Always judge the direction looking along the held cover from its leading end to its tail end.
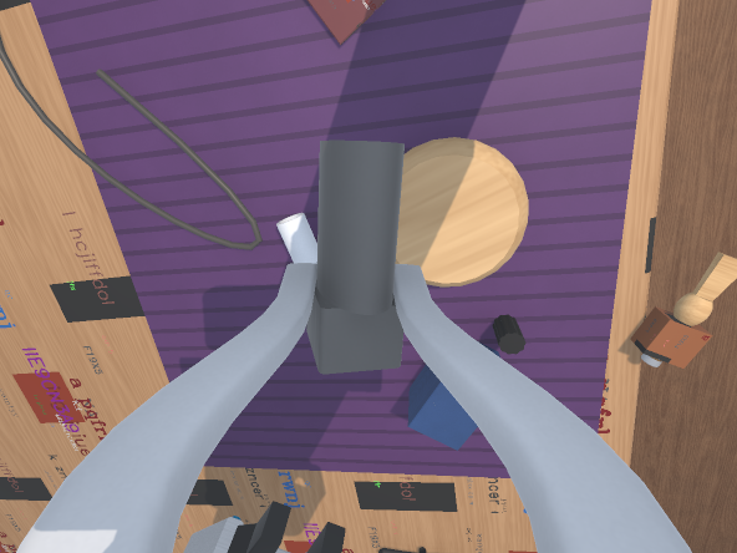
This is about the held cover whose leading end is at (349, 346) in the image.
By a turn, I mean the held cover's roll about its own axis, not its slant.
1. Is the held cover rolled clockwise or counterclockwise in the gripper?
clockwise

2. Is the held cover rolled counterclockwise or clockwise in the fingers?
clockwise
